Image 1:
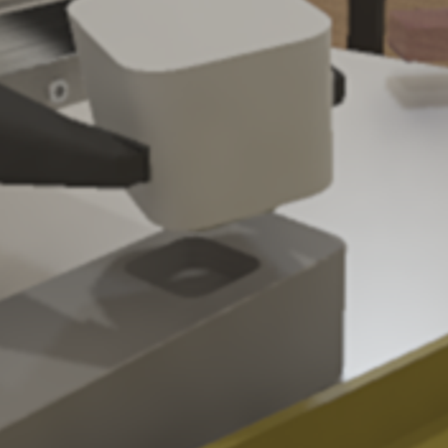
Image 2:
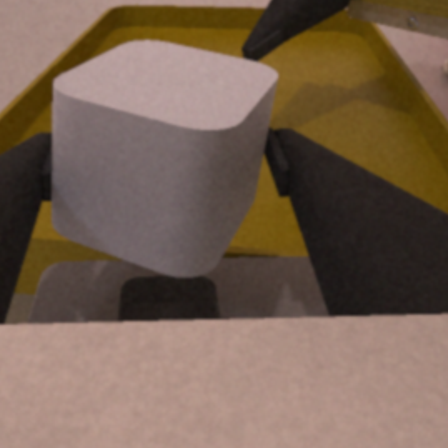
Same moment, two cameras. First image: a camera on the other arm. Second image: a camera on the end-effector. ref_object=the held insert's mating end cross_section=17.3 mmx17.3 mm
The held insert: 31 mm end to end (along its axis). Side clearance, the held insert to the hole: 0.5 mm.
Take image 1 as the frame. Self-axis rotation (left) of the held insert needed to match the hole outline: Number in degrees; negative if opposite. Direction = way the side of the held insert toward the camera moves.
-24
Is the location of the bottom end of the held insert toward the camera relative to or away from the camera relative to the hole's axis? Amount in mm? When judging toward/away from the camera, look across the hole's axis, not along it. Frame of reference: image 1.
toward, 1.9 mm
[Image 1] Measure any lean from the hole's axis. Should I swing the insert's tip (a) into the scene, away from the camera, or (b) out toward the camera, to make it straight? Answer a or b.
b
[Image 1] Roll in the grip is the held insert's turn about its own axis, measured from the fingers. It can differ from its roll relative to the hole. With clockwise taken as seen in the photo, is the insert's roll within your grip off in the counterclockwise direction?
No
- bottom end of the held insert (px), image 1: [219, 200]
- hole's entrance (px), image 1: [193, 265]
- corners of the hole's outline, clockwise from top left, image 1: [113, 267], [193, 232], [271, 263], [192, 302]
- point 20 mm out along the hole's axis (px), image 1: [187, 151]
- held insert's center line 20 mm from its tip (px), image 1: [204, 82]
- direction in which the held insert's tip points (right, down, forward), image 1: [0.05, 0.82, 0.56]
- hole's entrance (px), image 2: [168, 308]
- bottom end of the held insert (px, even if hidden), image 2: [157, 233]
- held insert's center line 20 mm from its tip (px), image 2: [167, 133]
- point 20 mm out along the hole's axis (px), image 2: [167, 210]
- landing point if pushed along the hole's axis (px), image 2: [158, 291]
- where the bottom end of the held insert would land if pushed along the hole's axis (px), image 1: [221, 269]
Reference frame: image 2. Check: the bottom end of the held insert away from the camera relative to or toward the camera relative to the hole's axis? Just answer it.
away
